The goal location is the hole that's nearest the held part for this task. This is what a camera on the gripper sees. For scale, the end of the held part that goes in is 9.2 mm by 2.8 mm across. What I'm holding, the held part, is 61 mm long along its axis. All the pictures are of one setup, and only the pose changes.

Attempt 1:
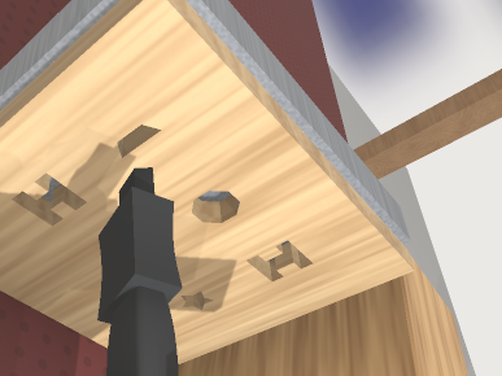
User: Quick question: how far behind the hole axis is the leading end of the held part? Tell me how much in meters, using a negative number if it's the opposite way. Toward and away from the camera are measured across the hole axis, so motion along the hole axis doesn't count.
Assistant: 0.0000
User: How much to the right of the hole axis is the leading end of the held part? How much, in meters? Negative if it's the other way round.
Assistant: 0.0000
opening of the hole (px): (135, 139)
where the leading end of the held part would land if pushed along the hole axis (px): (135, 139)
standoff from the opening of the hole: 0.0114 m

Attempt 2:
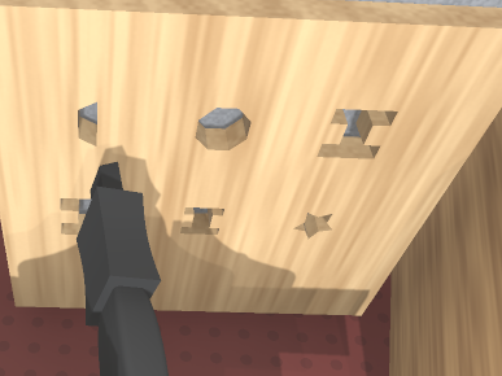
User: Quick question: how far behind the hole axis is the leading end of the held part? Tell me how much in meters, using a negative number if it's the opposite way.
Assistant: 0.0025
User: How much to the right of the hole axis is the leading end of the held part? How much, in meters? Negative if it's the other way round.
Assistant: 0.0030
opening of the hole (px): (87, 124)
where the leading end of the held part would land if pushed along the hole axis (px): (103, 136)
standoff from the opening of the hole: 0.0113 m

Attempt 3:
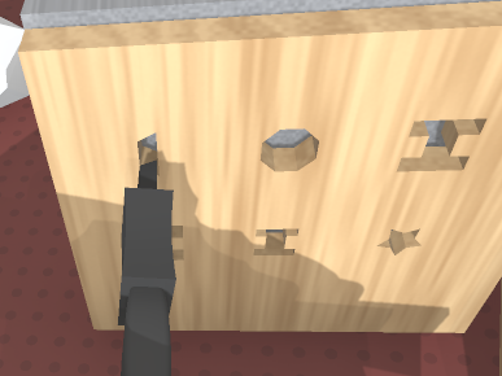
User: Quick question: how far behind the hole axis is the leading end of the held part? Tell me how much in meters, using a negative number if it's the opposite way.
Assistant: 0.0000
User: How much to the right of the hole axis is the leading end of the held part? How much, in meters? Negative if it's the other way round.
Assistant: 0.0000
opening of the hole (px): (148, 155)
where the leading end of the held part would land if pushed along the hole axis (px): (148, 155)
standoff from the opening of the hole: 0.0060 m

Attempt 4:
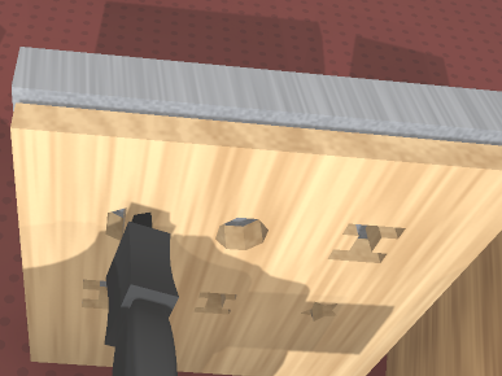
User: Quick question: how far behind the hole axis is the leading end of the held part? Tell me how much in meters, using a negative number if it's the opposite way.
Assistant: -0.0016
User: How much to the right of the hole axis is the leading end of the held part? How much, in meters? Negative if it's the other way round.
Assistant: 0.0039
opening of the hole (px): (115, 224)
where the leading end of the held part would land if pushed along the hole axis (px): (135, 220)
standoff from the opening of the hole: 0.0023 m

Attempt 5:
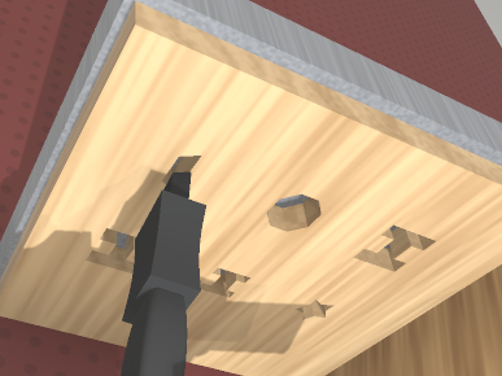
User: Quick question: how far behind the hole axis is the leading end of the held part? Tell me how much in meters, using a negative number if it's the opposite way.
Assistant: 0.0015
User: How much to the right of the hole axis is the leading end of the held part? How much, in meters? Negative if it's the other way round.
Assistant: -0.0010
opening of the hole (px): (178, 172)
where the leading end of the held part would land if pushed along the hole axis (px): (173, 178)
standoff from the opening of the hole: 0.0019 m

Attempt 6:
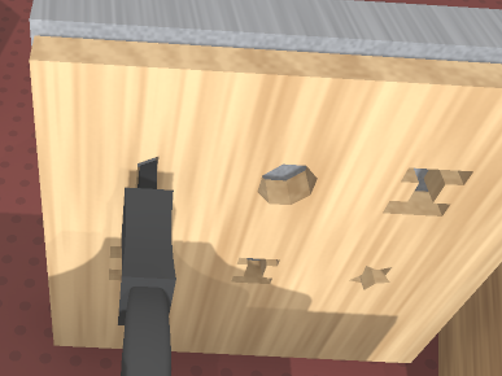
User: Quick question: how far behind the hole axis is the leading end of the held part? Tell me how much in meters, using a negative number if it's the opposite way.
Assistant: 0.0000
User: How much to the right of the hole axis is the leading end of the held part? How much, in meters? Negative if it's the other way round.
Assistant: 0.0000
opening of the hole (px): (146, 177)
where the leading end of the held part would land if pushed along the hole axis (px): (146, 177)
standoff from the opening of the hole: 0.0002 m
